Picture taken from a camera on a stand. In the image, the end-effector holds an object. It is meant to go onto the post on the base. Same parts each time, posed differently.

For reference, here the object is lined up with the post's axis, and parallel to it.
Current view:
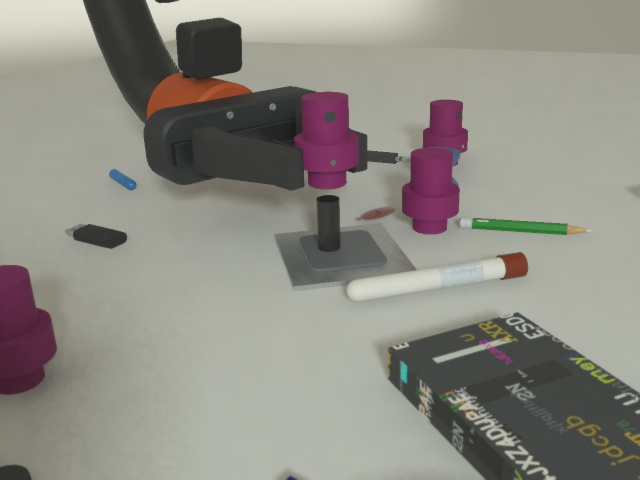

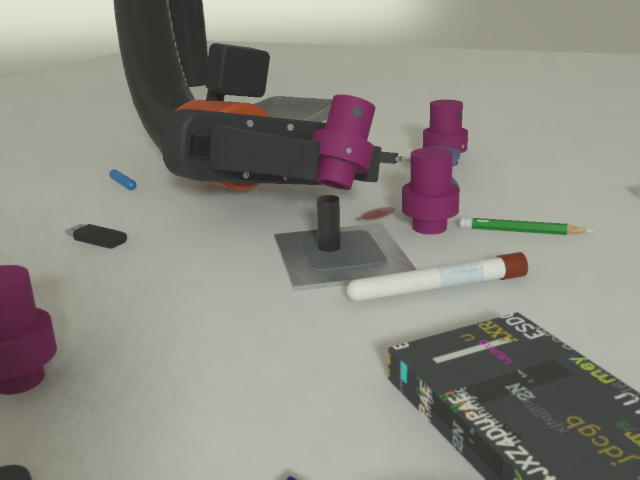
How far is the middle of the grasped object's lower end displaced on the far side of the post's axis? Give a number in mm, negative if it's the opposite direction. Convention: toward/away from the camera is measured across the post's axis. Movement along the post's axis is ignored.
+5
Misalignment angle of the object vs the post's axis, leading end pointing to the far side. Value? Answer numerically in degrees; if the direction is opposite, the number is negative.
-29.0
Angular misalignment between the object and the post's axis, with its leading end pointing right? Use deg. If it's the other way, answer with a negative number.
-16.3
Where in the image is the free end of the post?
(327, 198)

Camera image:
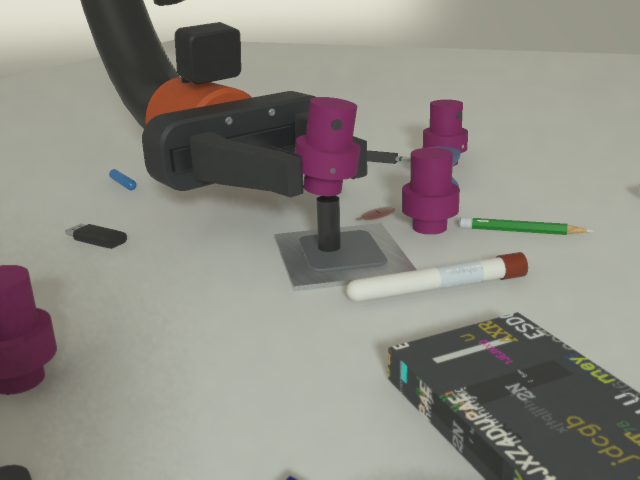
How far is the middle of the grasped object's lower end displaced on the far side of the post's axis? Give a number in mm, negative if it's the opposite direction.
-4
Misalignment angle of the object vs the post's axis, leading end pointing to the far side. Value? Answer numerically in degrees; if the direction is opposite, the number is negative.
+1.4
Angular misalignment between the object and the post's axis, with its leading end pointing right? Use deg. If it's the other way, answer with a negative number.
-9.0
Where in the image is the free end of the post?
(327, 198)

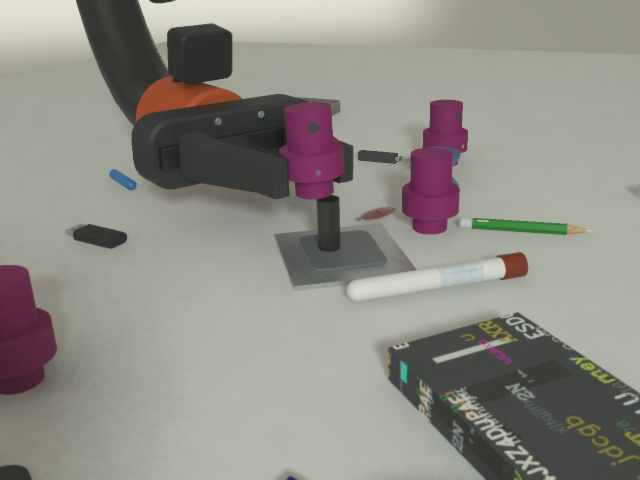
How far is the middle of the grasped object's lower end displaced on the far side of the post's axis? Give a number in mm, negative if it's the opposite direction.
+1
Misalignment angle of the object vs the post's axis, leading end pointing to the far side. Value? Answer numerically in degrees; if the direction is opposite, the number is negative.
+0.1
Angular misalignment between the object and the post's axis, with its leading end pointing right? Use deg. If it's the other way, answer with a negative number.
+2.7
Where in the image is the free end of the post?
(327, 198)

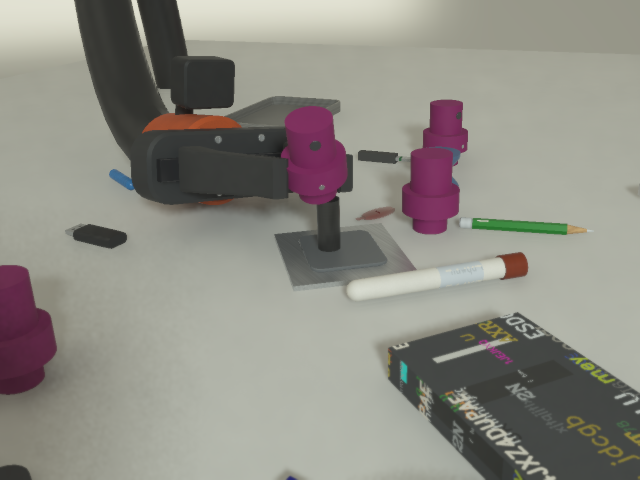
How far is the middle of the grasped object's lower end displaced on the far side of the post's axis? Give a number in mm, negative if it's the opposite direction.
0
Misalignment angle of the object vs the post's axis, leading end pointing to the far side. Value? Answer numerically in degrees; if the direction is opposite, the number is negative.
+20.0
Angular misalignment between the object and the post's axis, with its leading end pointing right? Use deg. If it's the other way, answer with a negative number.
+3.9
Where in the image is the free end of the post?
(327, 198)

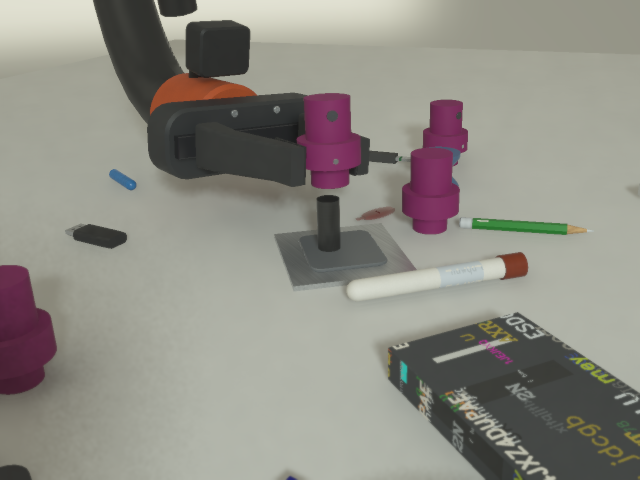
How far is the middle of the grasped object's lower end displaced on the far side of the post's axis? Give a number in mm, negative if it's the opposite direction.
+3
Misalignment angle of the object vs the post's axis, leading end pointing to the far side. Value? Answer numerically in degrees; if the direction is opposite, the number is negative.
-2.4
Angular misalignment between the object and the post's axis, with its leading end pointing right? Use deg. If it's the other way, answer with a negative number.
+0.6
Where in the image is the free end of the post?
(327, 198)

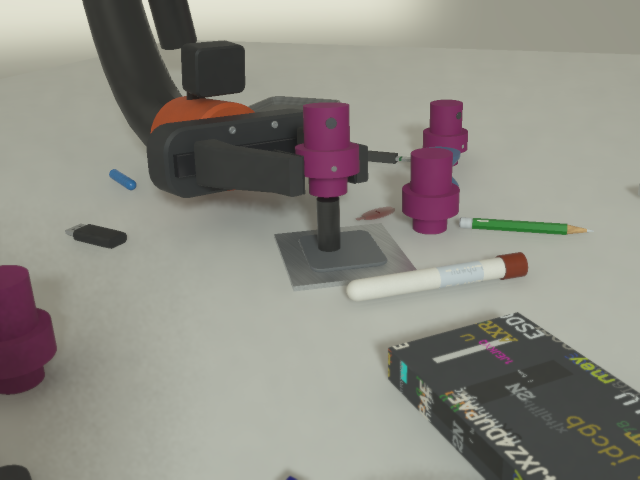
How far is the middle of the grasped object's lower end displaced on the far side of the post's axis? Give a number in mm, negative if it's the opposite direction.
0
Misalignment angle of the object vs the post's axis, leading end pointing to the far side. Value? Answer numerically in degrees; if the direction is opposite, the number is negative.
-5.5
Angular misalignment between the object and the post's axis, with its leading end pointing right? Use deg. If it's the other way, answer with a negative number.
-0.3
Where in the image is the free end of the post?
(327, 198)

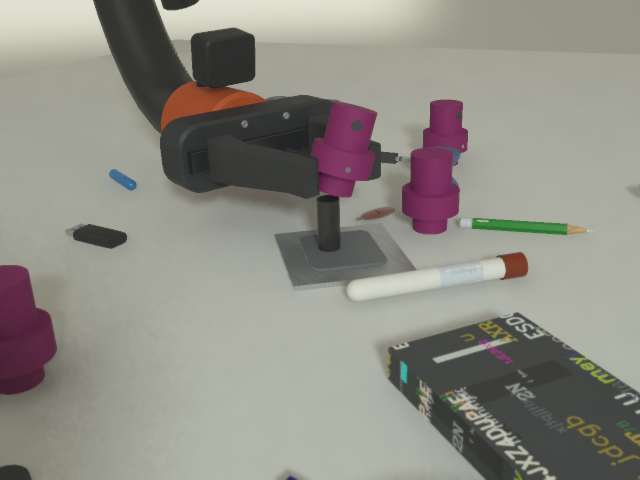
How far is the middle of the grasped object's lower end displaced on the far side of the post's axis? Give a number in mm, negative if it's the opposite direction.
+3
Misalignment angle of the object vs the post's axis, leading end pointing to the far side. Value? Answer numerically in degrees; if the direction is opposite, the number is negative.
-6.4
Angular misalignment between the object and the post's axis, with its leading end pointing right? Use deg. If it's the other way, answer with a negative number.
-15.9
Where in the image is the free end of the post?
(327, 198)
